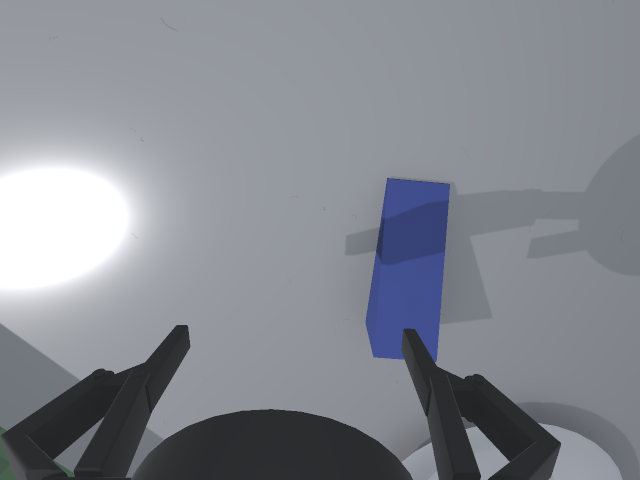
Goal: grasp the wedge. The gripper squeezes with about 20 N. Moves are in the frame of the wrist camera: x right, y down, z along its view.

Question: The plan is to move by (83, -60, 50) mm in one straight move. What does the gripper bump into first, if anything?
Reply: Nothing

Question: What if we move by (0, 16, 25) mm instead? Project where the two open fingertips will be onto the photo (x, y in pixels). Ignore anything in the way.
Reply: (205, 352) and (391, 355)

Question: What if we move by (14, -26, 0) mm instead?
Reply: (217, 284) and (430, 288)

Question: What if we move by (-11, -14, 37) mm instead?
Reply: (194, 296) and (370, 299)
